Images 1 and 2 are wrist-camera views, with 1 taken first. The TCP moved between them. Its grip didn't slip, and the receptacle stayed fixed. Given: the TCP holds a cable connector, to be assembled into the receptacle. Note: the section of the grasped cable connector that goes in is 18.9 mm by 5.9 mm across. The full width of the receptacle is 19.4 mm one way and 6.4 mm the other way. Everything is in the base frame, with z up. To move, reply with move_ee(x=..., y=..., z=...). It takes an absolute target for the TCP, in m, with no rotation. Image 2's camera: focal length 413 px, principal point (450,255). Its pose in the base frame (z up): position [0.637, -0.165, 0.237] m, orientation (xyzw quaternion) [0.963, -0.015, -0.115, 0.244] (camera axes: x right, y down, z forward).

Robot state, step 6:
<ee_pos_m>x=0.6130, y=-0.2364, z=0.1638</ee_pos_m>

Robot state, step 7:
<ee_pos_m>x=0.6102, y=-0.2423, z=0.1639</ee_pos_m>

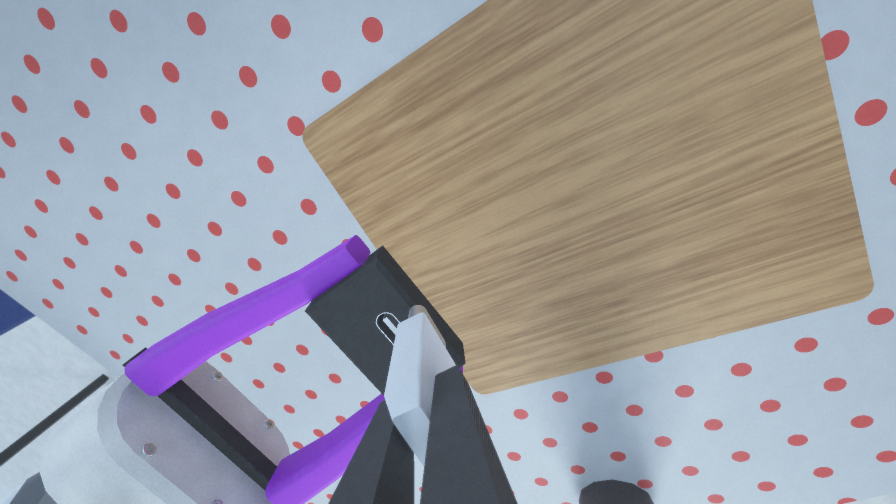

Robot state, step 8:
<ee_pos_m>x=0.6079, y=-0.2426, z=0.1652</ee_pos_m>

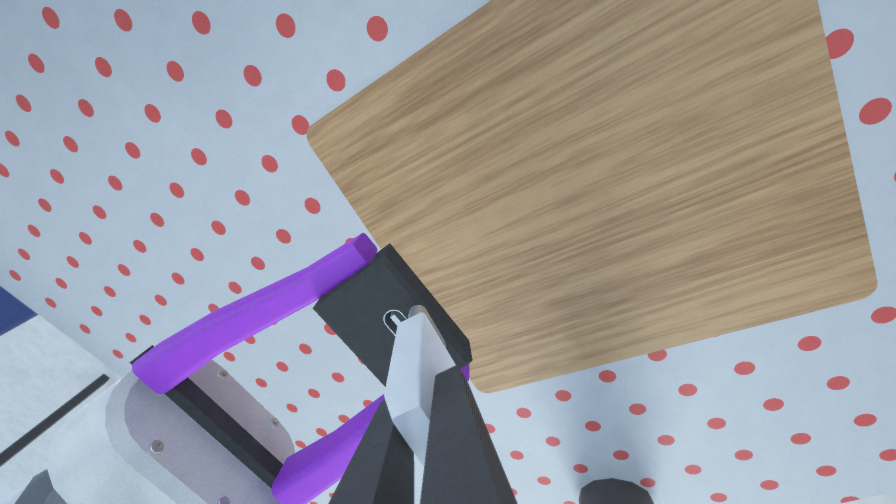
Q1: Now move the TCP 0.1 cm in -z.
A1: move_ee(x=0.6079, y=-0.2426, z=0.1642)
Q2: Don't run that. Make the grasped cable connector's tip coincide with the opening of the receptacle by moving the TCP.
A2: move_ee(x=0.6002, y=-0.2449, z=0.1656)
